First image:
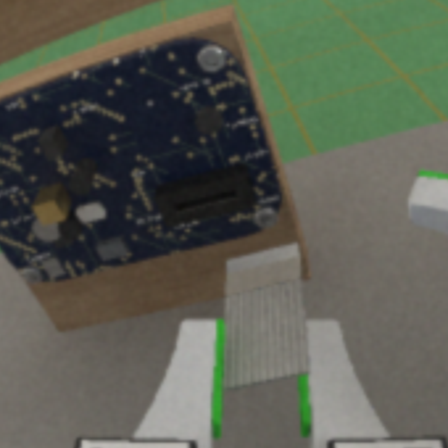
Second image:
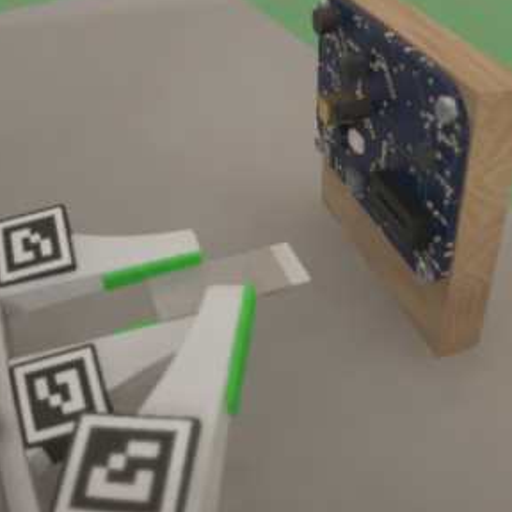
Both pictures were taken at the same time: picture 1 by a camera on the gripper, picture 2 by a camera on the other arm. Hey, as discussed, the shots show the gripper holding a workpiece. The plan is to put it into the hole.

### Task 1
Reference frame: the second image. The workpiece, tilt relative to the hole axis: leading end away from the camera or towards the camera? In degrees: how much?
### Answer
0°
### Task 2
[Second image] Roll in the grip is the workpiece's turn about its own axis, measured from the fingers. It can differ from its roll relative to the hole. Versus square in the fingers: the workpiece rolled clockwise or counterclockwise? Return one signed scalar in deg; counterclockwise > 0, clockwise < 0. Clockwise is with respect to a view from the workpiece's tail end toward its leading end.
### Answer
18
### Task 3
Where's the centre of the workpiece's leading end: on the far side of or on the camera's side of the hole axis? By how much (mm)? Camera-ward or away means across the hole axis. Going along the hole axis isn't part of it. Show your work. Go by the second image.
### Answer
The second image: leading end at (298, 262), hole at (391, 211)
The first image: leading end at (262, 253), hole at (205, 201)
Let g be the gap along the axis, d the offset away from the second image's camera, and s the offset downward in the second image
s ≈ 6.2 mm
In the second image it looks 21.1 mm out along the axis: 0.91 g + 0.41 d - 0.01 s = 21.1
In the first image it looks 8.8 mm out along the axis: 0.57 g + 0.73 d + 0.38 s = 8.8
Solving: g = 29.7 mm, d = -14.4 mm
Answer: 14.4 mm to the camera's side
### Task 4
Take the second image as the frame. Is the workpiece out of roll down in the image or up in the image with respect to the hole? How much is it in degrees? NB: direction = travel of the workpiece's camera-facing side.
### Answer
2° up
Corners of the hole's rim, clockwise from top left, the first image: (174, 205), (234, 190), (236, 197), (176, 212)
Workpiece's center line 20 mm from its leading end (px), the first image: (264, 329)
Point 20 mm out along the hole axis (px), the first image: (200, 255)
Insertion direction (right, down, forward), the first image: [0.00, -0.70, 0.72]
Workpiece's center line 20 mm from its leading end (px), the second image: (206, 286)
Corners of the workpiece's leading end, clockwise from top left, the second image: (286, 241), (311, 279), (311, 284), (287, 246)
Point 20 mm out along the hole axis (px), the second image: (313, 229)
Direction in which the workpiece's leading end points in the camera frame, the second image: [0.89, -0.24, 0.40]
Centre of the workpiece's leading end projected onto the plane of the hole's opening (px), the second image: (421, 231)
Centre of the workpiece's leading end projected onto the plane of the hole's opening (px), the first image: (260, 172)
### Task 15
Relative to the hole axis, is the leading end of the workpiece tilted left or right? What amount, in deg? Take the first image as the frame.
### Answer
0°
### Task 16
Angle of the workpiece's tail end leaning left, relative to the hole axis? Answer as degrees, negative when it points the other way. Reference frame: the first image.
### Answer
0
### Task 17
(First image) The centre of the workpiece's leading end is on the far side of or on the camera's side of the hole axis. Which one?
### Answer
Camera's side
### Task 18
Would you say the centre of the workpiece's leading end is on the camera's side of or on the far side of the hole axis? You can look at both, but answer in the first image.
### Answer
Camera's side
